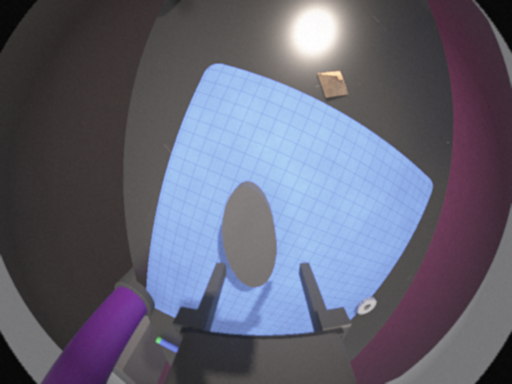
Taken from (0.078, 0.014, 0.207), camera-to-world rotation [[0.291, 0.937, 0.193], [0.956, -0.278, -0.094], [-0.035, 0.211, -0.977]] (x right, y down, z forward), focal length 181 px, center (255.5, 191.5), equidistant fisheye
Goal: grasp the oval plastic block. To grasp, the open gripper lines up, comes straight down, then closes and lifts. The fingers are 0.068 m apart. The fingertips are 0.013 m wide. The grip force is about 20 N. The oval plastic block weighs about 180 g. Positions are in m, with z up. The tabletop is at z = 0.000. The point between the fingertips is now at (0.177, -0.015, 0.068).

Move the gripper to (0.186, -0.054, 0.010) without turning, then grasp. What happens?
A finger hits the oval plastic block on the way in.

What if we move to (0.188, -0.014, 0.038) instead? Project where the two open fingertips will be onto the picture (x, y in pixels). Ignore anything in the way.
(236, 260) and (297, 259)
